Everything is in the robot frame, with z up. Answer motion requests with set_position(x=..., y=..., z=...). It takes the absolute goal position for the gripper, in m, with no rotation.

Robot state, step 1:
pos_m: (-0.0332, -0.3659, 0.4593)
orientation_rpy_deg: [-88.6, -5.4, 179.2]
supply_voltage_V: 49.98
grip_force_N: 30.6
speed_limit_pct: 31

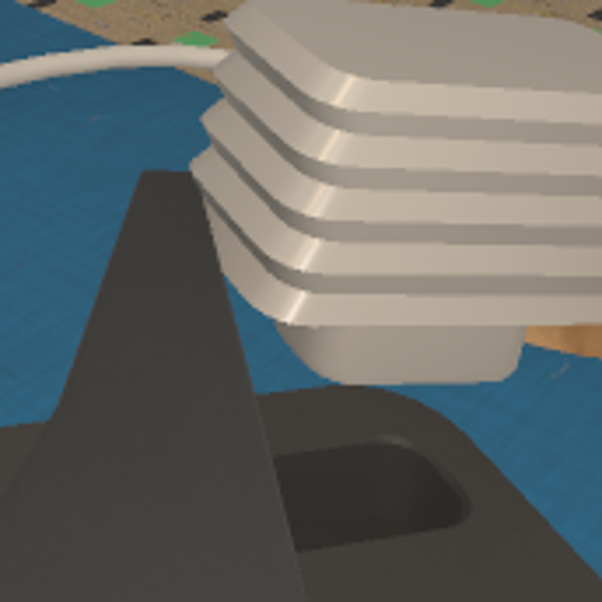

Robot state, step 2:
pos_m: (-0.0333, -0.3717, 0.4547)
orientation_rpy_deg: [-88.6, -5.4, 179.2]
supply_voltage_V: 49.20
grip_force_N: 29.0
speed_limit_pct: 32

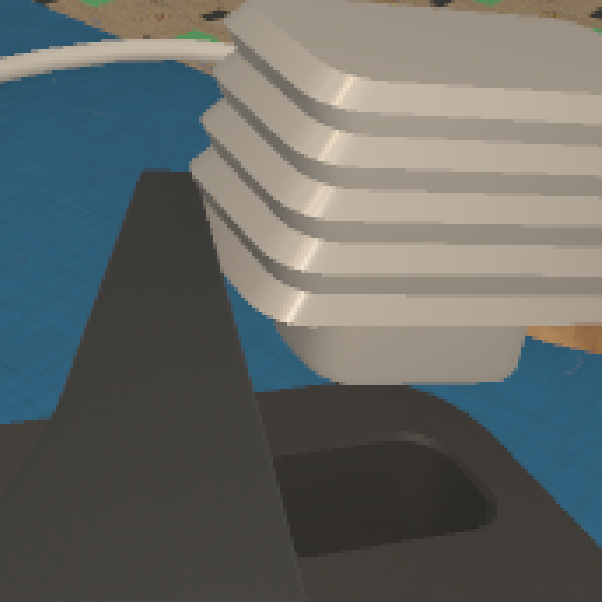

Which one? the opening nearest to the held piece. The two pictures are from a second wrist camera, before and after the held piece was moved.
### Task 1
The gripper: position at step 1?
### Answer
(-0.0332, -0.3659, 0.4593)
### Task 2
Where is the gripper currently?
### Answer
(-0.0333, -0.3717, 0.4547)
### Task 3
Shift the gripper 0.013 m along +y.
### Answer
set_position(x=-0.0333, y=-0.3587, z=0.4547)
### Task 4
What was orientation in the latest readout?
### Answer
[-88.6, -5.4, 179.2]
